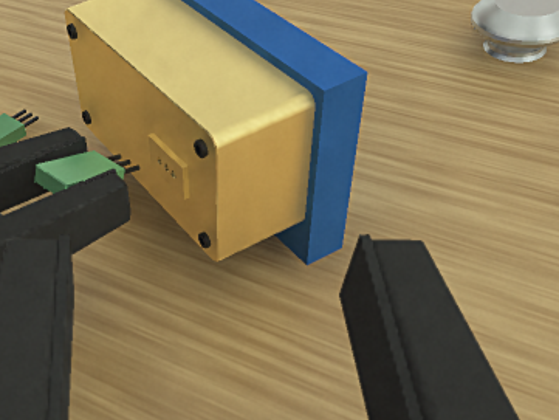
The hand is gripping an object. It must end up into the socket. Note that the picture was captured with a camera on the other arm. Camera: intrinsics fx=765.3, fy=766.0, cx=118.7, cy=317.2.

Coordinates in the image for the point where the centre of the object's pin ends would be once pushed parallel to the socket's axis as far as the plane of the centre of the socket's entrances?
(154,151)
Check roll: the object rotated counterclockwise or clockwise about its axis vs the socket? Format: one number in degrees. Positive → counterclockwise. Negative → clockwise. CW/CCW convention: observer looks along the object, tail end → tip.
1.3
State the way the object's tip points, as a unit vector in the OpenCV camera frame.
[0.72, -0.32, 0.62]
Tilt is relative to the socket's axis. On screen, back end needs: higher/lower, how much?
Lower, 5.6°
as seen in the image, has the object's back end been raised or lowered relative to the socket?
it's been raised.
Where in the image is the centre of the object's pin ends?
(128,162)
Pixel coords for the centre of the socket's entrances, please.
(166,167)
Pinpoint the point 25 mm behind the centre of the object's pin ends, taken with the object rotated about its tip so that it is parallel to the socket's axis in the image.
(42,199)
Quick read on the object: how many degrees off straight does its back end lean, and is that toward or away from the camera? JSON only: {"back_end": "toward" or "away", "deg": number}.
{"back_end": "toward", "deg": 24.2}
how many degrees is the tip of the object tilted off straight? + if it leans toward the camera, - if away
-24.2°
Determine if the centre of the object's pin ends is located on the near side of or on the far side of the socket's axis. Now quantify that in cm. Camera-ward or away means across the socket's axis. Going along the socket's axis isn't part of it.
far side, 0.3 cm
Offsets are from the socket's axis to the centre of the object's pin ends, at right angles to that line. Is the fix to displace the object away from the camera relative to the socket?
No
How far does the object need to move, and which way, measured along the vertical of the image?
5 mm toward the bottom
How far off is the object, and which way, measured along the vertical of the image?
5 mm toward the top
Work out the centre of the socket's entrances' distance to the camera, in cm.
20.2 cm
